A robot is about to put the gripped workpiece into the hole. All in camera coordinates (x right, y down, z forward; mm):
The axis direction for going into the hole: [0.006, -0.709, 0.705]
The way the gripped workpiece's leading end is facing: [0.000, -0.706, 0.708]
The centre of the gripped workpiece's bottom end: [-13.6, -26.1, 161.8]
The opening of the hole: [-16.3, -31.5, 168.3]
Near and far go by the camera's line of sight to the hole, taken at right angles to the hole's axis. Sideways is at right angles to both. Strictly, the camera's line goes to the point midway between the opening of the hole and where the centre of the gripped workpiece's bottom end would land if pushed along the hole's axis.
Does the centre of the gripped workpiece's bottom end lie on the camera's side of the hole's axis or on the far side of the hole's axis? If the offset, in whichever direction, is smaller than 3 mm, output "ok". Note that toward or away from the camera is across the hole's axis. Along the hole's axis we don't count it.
ok
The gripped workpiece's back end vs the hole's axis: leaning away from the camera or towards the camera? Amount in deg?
0°
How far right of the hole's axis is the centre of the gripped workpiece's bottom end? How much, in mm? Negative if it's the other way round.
+2.5
